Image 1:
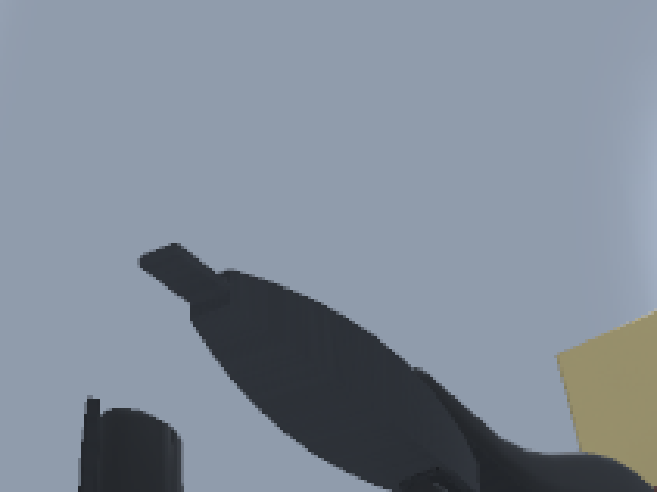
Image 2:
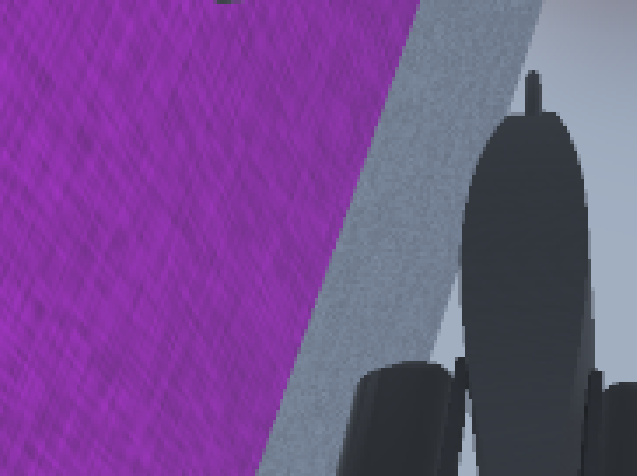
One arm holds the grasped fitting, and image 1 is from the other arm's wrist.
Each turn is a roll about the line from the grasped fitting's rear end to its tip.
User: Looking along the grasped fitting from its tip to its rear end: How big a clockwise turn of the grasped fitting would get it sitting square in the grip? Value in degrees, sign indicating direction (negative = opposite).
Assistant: -9
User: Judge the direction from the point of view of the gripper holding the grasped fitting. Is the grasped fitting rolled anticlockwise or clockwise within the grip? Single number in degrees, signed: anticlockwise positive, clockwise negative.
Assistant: 9
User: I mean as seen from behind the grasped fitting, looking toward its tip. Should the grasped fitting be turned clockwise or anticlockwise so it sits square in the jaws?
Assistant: clockwise
